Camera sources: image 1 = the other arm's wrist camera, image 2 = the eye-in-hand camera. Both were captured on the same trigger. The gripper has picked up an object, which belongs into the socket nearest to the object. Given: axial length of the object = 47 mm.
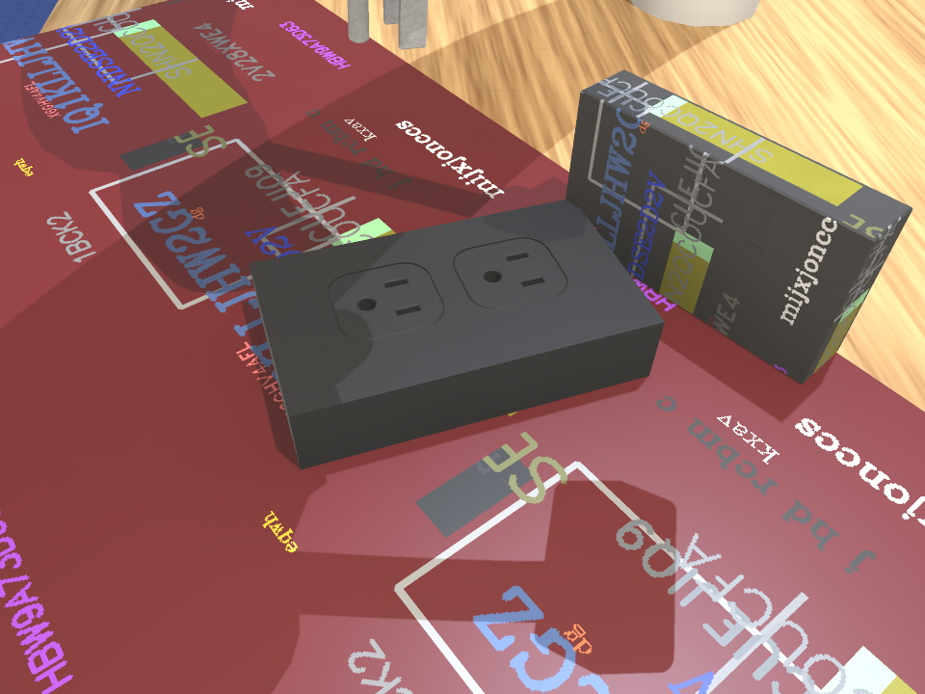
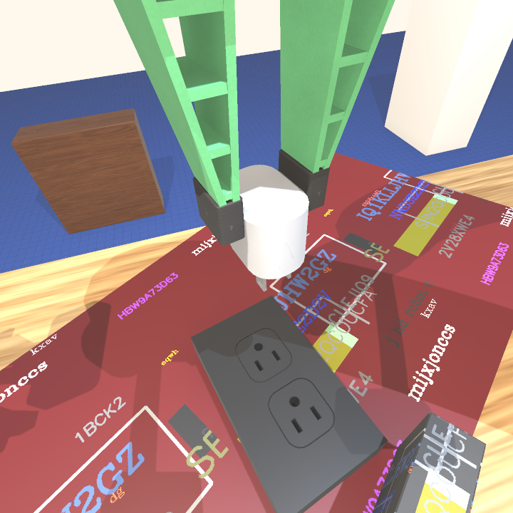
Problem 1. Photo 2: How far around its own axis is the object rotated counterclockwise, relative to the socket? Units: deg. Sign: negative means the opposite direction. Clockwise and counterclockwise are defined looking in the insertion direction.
0.0

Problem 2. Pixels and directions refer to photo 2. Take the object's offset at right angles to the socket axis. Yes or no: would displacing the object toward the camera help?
No

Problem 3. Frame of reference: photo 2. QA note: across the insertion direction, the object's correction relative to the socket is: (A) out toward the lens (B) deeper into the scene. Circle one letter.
B

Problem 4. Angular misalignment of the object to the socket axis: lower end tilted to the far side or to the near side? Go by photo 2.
far side

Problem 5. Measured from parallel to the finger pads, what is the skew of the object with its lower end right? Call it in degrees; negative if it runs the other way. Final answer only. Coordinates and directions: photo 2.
3.1
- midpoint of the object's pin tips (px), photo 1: (383, 37)
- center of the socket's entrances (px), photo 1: (385, 299)
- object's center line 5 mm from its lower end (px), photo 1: (383, 16)
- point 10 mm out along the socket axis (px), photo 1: (383, 274)
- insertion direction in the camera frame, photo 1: [-0.02, 0.69, 0.73]
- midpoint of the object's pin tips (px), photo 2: (267, 272)
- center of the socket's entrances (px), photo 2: (263, 353)
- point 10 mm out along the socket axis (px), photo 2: (262, 345)
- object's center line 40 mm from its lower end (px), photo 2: (263, 203)
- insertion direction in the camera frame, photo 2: [0.06, 0.70, 0.71]
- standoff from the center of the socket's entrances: 79.3 mm
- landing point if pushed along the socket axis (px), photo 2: (272, 356)
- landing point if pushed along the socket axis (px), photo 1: (396, 287)
